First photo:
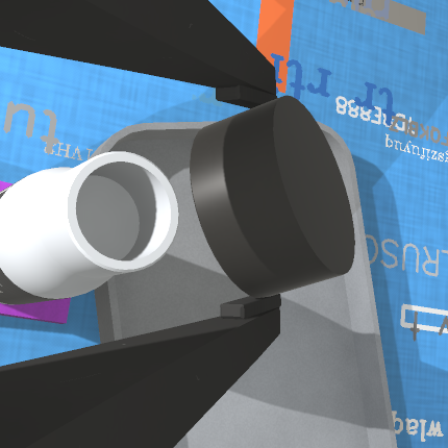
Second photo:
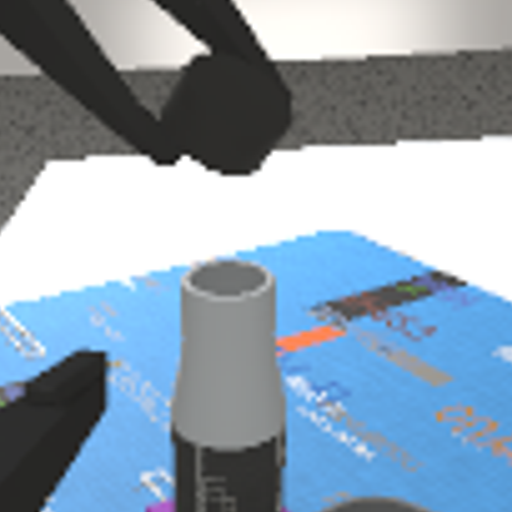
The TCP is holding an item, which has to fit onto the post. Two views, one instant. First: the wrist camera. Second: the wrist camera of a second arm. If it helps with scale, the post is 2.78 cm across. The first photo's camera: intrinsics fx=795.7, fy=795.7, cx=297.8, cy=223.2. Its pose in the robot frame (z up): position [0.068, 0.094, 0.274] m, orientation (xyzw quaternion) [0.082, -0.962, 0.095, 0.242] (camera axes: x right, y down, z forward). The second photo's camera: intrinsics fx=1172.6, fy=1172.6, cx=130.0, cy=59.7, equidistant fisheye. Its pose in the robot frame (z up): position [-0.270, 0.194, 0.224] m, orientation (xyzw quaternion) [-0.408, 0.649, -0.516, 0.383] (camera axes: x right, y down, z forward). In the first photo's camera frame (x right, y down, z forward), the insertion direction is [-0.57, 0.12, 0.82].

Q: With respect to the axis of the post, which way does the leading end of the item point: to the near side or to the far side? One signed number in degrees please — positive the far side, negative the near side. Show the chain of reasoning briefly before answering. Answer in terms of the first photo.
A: If it were straight, the item would be seen about 31° from end-on
It's seen about 66° from end-on
Its tail end leans 66 - 31 = 35° to the far side, so its leading end points to the near side
Final answer: -35
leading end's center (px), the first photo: (238, 211)
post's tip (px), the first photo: (125, 211)
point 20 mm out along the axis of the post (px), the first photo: (162, 197)
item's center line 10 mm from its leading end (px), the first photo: (287, 194)
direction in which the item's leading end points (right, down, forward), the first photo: [-0.89, 0.29, 0.34]
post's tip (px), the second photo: (227, 278)
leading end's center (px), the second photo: (212, 134)
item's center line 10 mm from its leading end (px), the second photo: (230, 108)
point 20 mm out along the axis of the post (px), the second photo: (227, 215)
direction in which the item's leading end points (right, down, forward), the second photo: [-0.43, 0.72, 0.54]
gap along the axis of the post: 46.7 mm
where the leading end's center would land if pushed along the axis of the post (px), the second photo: (215, 286)
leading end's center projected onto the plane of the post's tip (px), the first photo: (134, 239)
